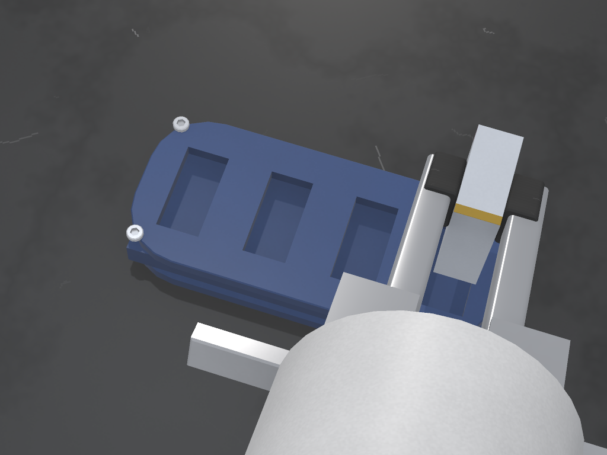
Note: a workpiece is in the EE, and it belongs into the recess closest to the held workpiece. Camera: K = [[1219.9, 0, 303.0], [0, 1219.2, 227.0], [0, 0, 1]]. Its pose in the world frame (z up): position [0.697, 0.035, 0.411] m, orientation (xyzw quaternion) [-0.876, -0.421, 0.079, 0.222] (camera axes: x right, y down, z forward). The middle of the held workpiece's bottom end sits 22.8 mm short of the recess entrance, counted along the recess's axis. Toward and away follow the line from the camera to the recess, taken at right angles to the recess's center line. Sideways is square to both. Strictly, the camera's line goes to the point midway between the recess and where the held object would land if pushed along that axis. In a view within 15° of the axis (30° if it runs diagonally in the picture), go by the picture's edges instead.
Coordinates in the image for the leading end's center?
(466, 236)
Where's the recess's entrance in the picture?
(452, 268)
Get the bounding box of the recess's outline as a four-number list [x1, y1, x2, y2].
[418, 221, 485, 316]
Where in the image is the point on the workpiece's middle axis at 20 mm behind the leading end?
(477, 205)
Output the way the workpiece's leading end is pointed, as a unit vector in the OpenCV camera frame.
[-0.05, 0.46, 0.89]
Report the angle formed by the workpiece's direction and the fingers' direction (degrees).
68 degrees
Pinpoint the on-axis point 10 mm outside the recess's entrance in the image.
(457, 254)
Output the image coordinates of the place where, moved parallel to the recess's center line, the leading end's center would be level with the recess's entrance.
(454, 268)
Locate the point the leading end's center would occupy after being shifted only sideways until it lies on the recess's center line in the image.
(464, 236)
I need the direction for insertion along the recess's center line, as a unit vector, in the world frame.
[0.00, 0.00, -1.00]
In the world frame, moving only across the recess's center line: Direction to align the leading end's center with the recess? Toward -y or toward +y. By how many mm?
0 mm
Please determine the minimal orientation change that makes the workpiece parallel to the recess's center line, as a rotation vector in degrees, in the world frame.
[0, 0, 0]
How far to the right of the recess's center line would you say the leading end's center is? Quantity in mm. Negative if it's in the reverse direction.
1
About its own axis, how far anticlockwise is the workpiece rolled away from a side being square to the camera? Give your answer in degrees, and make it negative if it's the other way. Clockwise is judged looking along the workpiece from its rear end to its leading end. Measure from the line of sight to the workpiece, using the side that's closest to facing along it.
4
